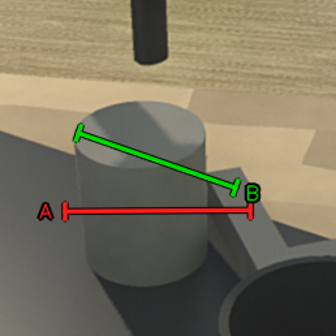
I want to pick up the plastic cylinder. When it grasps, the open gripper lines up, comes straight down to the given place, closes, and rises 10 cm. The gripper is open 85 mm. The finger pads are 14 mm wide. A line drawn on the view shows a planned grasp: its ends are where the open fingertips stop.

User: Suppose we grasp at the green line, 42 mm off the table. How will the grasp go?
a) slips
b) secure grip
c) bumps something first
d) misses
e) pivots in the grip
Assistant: b
